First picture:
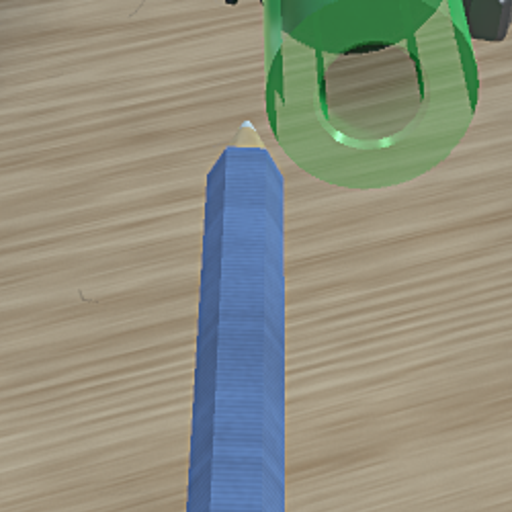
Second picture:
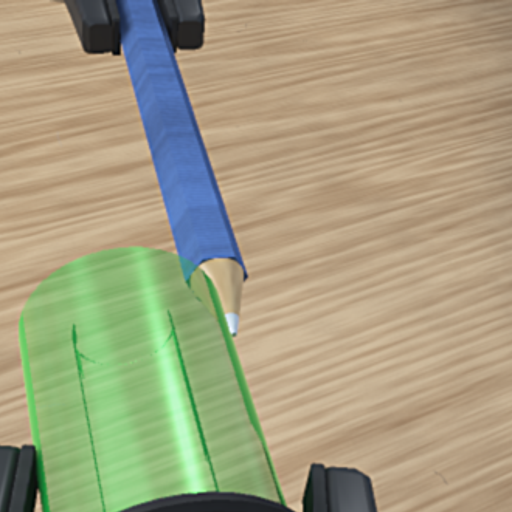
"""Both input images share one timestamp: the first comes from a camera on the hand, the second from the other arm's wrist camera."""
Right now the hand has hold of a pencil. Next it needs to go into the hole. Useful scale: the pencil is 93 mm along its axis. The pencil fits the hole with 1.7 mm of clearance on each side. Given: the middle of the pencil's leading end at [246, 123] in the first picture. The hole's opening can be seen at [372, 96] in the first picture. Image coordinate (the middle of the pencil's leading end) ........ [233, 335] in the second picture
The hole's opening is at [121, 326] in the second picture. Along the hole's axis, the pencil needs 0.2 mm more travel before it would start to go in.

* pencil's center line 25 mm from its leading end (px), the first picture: [242, 265]
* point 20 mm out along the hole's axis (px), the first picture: [385, 204]
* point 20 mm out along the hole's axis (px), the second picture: [96, 215]
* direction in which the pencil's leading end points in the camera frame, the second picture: [0.19, 0.75, -0.63]
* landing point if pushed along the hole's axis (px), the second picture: [233, 335]
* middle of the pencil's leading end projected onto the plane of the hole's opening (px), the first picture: [246, 122]

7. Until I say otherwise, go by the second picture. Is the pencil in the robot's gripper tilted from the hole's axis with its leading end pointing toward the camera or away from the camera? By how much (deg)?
1.2 degrees toward

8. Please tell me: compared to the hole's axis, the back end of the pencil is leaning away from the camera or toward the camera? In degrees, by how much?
1.2 degrees away

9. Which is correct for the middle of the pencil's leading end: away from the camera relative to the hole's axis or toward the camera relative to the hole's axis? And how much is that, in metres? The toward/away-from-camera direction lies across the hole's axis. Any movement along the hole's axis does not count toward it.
0.0066 m away

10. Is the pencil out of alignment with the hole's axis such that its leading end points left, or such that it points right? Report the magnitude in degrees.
1.0 degrees left

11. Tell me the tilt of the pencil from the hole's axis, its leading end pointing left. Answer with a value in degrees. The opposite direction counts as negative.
1.0
